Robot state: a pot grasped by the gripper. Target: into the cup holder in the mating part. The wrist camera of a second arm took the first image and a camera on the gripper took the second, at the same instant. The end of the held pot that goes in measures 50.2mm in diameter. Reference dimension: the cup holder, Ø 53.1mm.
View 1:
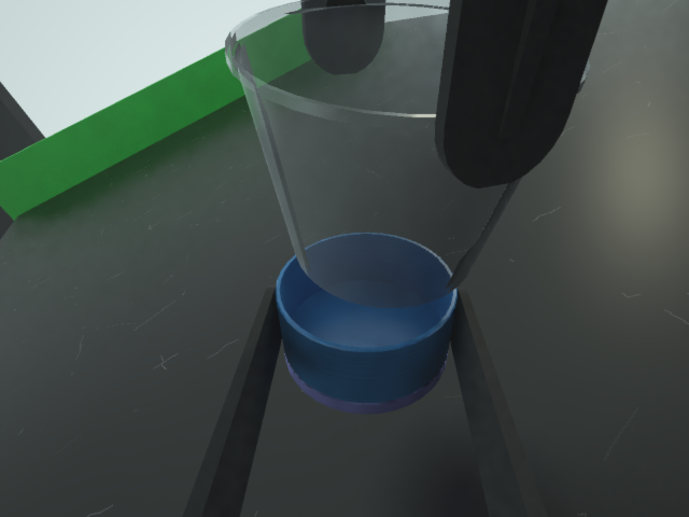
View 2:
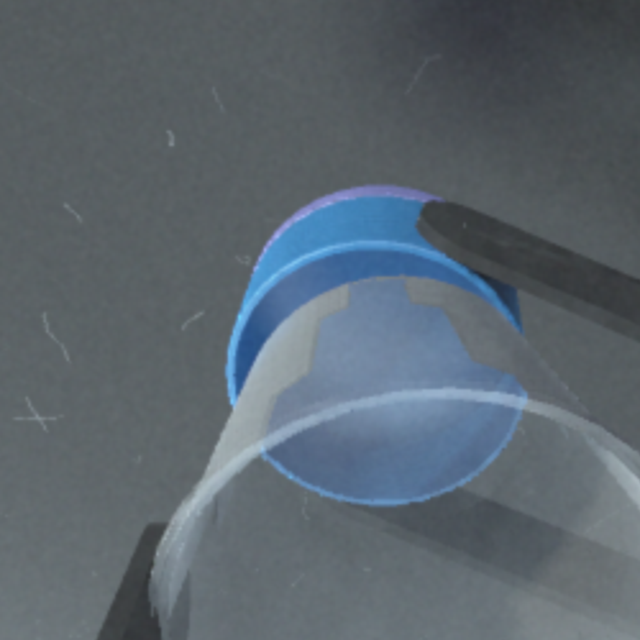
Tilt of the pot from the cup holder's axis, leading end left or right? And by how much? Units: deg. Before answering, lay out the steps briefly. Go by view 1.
Leading end at [383, 240]
50 mm back along its center line: [401, 56]
If it were straight, that would be at [389, 49]
The difference has a component of 11.2 px right
At about 4.77 px/mm, that's 11.2 / 4.77 = 2.3 mm
Its rear end leans asin(2.3 / 50) = 3° that way, so its leading end points left
So: left, 3 degrees
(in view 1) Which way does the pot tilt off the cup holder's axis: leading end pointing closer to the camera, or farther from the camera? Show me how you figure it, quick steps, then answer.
If it were straight, the pot would be seen about 55° from end-on
It's seen about 50° from end-on
Its rear end leans 55 - 50 = 5° closer to the camera, so its leading end points farther from the camera
So: farther
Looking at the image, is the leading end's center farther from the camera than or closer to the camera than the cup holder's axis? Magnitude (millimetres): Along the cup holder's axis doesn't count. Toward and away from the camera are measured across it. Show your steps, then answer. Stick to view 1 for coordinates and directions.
View 1: leading end at [383, 240], cup holder at [365, 282]
View 2: leading end at [394, 413], cup holder at [377, 384]
Let g be the gap along the axis, d the offset away from view 1's camera, and s the offset to the right in view 1
s ≈ 5.0 mm
In view 1 it looks 11.7 mm out along the axis: 0.76 g + 0.65 d - 0.02 s = 11.7
In view 2 it looks 3.2 mm across the axis (right is positive): -0.95 d + 0.31 s = 3.2
Solving: g = 17.0 mm, d = -1.7 mm
So: closer, 1.7 mm
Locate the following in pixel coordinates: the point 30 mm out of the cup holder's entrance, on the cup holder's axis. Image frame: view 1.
[366, 196]
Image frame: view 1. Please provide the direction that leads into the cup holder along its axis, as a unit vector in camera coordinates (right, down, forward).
[0.02, 0.79, 0.61]
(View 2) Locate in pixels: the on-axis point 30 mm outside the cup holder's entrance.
[370, 476]
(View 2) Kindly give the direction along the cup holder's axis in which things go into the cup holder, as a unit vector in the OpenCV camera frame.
[0.01, -0.56, 0.83]
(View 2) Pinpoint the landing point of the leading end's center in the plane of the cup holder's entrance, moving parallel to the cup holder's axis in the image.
[396, 365]
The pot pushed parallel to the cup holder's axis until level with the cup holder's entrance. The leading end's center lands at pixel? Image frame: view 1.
[382, 285]
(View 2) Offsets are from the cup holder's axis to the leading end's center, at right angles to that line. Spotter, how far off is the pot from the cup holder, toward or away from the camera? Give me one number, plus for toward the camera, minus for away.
+4.2 mm
